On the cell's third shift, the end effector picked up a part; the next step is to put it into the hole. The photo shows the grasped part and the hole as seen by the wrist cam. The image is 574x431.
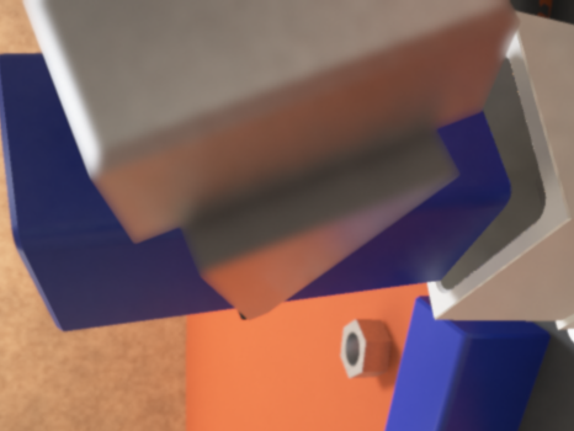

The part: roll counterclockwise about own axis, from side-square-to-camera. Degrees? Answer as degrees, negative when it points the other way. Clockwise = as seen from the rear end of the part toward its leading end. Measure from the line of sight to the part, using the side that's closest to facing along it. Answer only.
34
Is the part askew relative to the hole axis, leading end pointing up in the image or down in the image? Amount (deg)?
Up, 9°
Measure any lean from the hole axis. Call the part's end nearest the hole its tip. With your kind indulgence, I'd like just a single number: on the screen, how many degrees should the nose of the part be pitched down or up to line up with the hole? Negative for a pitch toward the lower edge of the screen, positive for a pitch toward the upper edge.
-9°
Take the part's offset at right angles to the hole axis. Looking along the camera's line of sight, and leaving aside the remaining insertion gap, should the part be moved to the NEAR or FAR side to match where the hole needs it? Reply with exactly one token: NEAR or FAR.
NEAR
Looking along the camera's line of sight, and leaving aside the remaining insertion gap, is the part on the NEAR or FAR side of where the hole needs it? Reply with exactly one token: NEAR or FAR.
FAR
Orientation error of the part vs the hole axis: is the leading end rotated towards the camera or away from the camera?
Towards
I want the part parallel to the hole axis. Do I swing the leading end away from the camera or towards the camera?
Away
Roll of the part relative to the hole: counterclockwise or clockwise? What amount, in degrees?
Counterclockwise, 1°
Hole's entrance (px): (468, 181)
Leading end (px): (448, 172)
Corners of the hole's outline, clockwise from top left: (502, 46), (546, 210), (440, 295), (412, 160)
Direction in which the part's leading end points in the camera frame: [0.95, -0.16, 0.27]
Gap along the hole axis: 4.5 mm
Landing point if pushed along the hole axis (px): (464, 174)
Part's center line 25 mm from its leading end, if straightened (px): (354, 161)
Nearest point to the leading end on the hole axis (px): (452, 179)
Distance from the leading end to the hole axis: 2.7 mm
